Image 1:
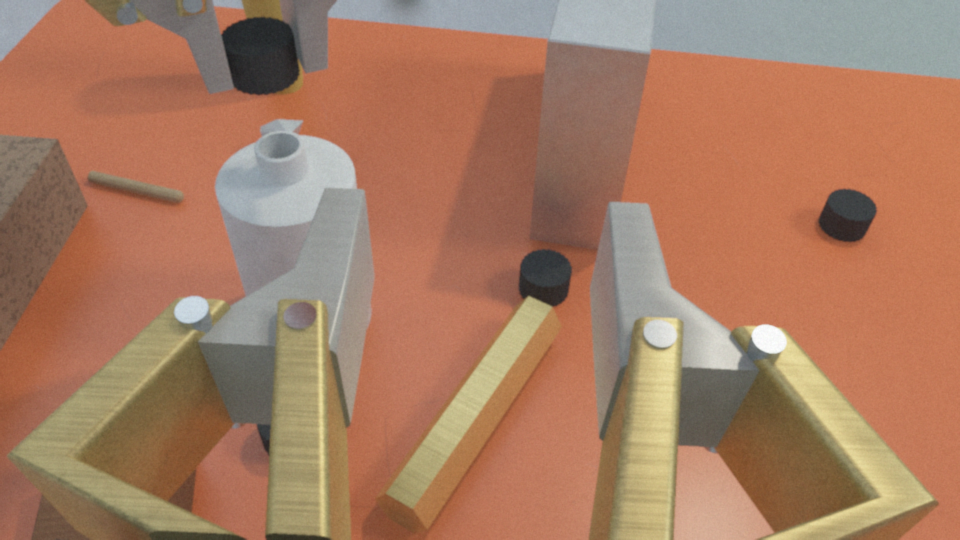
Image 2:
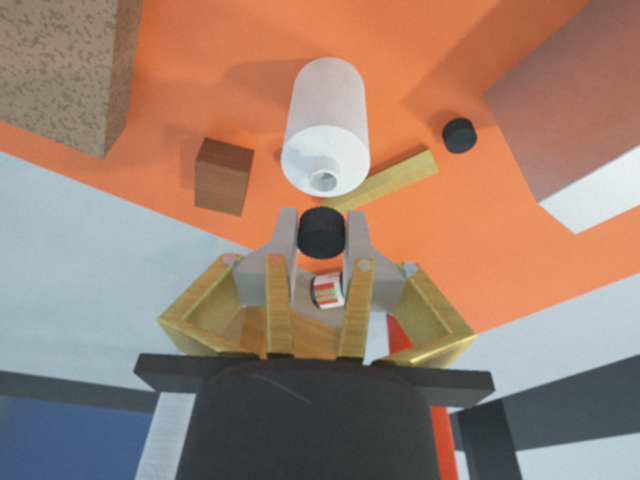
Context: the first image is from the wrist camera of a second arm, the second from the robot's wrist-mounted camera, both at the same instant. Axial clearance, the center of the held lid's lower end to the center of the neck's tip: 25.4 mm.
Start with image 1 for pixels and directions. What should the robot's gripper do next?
It's lined up and straight, so push it straight on.
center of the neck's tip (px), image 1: (279, 145)
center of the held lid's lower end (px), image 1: (264, 74)
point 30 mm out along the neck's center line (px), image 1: (261, 61)
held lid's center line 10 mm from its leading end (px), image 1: (258, 43)
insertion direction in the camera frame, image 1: [-0.02, 0.67, 0.74]
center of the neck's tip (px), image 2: (324, 182)
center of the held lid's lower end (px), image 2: (322, 222)
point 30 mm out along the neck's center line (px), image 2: (321, 230)
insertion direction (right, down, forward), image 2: [0.04, -0.78, 0.63]
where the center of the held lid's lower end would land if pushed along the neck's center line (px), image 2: (324, 182)
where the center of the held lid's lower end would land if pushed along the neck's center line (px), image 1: (279, 145)
